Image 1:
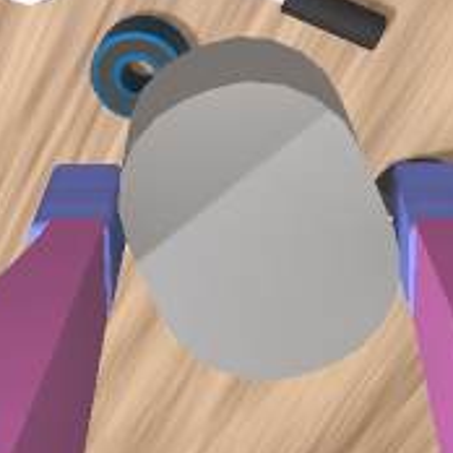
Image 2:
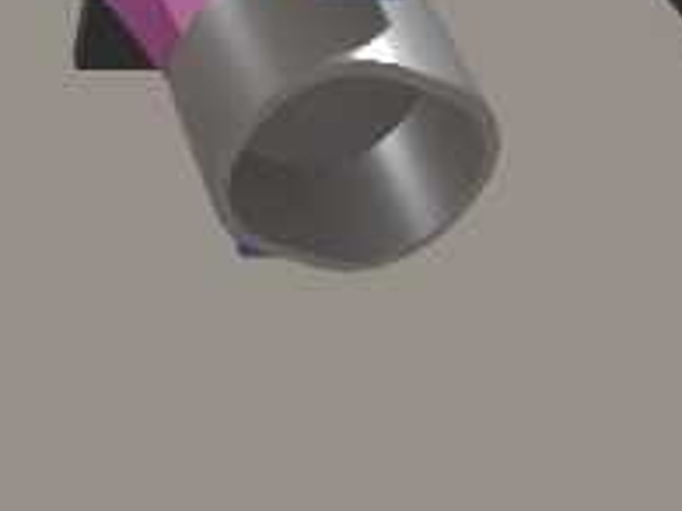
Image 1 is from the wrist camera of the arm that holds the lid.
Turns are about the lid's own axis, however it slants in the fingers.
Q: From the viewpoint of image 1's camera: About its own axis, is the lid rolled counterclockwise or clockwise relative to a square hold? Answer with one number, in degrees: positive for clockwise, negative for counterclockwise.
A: -21
